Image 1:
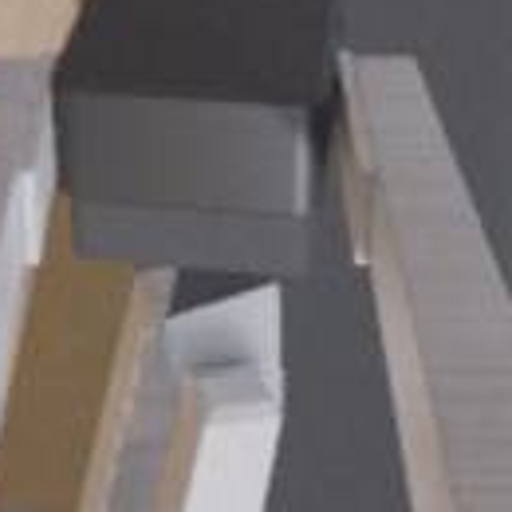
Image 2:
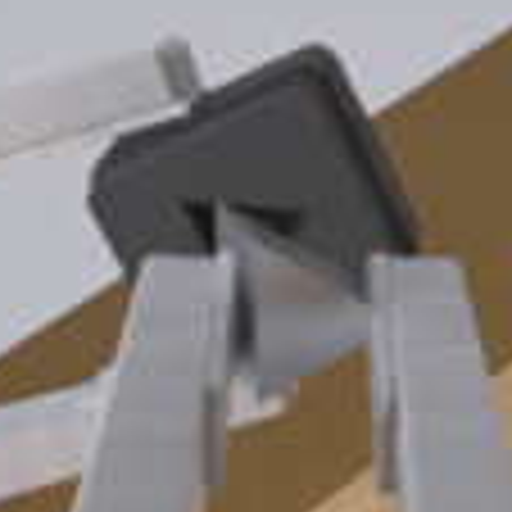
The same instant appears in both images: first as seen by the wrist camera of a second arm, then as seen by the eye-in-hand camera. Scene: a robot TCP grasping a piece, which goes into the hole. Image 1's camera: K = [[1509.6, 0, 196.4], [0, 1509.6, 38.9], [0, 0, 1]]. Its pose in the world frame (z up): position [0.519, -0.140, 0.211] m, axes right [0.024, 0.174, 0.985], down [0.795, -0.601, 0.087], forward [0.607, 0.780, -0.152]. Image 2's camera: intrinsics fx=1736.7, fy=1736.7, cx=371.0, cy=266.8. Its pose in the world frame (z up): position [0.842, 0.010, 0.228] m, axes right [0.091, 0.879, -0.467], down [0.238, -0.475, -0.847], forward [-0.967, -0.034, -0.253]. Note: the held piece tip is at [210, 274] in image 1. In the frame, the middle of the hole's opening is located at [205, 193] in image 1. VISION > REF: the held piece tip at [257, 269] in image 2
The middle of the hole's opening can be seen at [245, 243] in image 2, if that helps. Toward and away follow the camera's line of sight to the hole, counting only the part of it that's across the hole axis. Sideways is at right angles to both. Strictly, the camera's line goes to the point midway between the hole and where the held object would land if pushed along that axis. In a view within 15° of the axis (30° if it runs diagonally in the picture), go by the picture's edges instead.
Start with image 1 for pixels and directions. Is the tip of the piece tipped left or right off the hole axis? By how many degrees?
Left, 3°
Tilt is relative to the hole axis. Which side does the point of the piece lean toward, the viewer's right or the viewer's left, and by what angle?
The viewer's left, 3°
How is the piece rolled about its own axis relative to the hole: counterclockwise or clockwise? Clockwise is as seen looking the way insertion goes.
Clockwise
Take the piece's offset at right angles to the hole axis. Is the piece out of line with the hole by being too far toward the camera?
No
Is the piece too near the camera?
No
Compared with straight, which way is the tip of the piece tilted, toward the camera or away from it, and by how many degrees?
Toward the camera, 16°
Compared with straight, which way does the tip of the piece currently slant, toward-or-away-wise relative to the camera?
Toward the camera
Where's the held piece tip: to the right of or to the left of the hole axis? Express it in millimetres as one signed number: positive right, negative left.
0.5
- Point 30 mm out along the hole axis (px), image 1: [207, 382]
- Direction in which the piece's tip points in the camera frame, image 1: [-0.05, -0.71, -0.71]
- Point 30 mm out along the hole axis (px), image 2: [211, 328]
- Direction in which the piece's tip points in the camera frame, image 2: [-0.21, -0.17, 0.96]
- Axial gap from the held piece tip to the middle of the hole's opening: 14.9 mm
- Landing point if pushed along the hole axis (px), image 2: [270, 231]
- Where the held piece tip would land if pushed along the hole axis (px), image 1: [209, 178]
